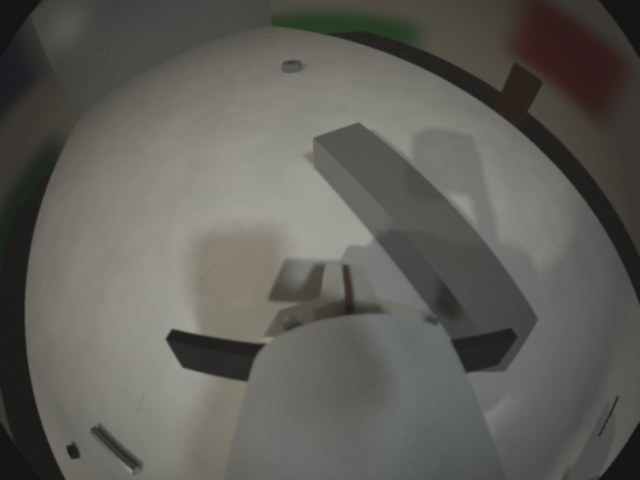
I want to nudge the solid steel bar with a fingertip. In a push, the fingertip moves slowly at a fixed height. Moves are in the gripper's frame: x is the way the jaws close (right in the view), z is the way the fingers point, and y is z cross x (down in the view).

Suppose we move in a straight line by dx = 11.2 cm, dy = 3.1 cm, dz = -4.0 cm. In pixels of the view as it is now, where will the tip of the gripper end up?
(526, 352)

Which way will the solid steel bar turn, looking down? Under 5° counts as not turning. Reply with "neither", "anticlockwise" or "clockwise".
anticlockwise
